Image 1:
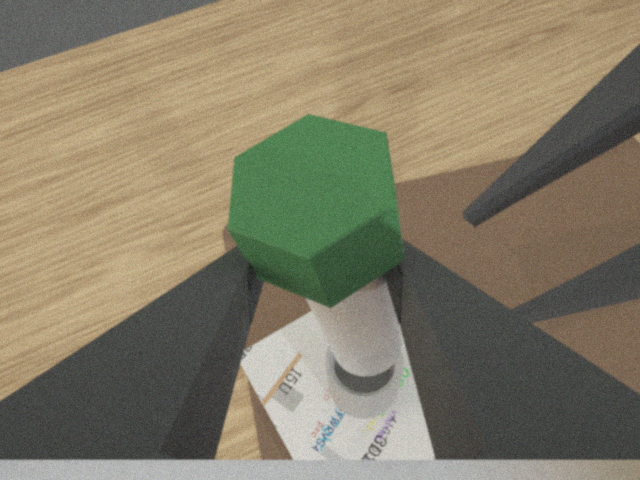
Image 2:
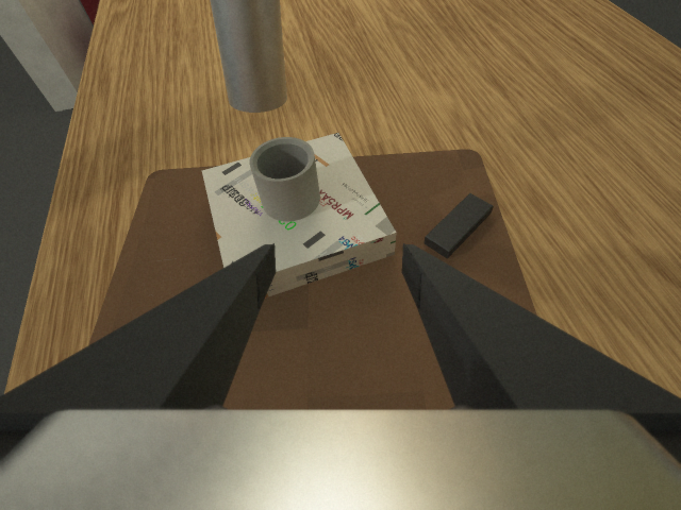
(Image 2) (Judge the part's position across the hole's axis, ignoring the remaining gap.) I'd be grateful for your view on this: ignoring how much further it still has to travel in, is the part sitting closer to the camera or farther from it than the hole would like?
farther
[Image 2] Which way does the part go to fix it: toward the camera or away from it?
Toward the camera, 2.1 mm.
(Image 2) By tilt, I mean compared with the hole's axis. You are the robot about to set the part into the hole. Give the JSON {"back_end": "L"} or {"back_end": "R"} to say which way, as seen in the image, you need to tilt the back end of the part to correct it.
{"back_end": "L"}
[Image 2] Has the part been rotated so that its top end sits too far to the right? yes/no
yes
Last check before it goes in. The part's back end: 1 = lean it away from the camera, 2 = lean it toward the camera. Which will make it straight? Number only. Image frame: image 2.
2
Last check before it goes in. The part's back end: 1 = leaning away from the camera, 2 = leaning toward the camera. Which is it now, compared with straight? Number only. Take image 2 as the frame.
1
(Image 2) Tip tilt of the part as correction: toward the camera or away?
As correction, the tip should be tilted 7° away from the camera.
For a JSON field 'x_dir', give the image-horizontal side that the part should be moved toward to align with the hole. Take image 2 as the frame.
right
